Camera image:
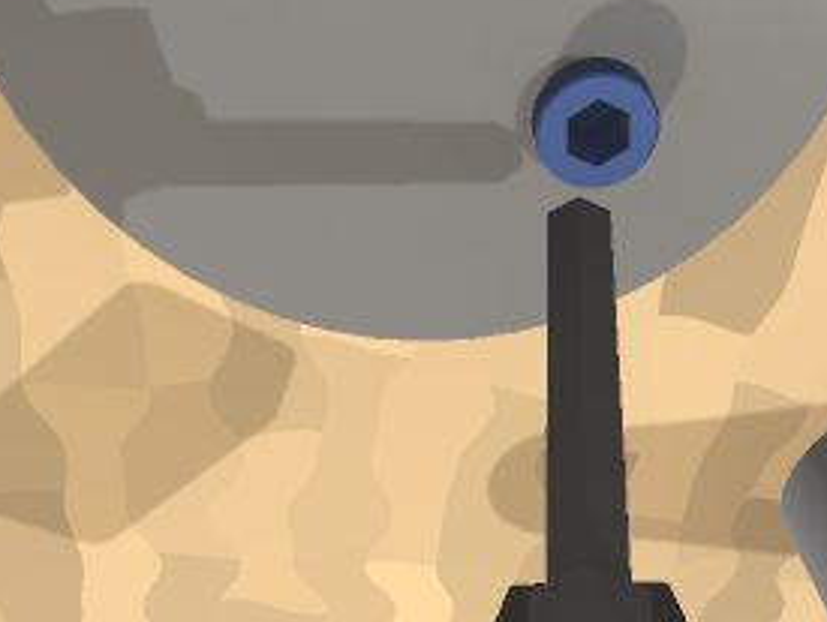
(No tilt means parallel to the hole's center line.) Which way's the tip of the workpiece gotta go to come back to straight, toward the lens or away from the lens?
Away

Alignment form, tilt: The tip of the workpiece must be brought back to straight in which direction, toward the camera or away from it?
The tip must be brought back 2° away from the camera.

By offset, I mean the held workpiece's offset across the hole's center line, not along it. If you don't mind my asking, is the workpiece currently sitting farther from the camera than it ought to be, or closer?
farther

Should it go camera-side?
Yes.

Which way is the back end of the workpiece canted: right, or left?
It's canted left.

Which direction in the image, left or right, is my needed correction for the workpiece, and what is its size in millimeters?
Right, 4.8 mm

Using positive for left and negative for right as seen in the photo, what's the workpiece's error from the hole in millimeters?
+4.8 mm

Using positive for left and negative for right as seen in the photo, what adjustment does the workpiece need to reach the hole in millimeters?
-4.8 mm
